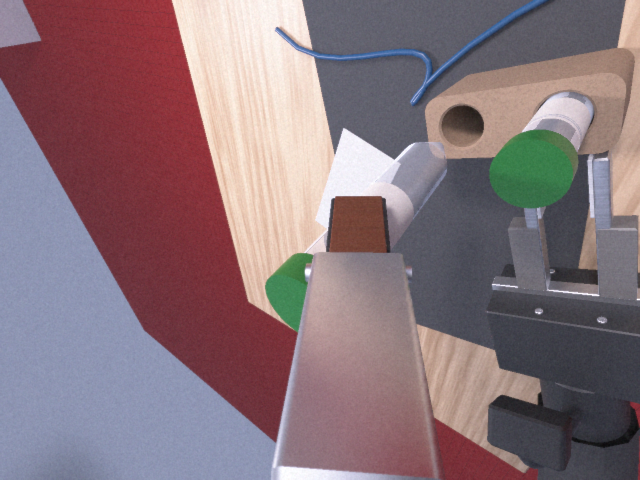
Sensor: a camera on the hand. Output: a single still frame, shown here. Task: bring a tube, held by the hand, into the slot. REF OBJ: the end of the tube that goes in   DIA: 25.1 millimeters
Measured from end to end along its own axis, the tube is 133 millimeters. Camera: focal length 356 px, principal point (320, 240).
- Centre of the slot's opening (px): (461, 127)
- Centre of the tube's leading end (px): (438, 147)
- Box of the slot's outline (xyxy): [440, 105, 483, 147]
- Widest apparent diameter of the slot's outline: 43 px
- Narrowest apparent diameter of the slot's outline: 42 px
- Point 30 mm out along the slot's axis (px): (442, 144)
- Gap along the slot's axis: 3.74 cm
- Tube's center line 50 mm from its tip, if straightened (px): (396, 185)
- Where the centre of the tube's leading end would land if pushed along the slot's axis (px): (462, 125)

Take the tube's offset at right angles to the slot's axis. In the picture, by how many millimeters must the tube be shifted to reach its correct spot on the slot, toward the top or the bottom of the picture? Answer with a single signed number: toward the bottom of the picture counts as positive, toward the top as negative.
+1.3 mm

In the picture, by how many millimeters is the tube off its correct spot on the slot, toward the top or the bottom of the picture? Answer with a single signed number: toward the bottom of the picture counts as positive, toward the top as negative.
-1.3 mm

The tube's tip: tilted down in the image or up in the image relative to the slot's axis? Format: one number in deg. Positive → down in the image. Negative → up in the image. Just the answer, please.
-2

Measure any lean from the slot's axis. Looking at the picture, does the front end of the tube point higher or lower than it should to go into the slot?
higher

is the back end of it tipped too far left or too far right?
right

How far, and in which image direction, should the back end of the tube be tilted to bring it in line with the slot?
4° to the left
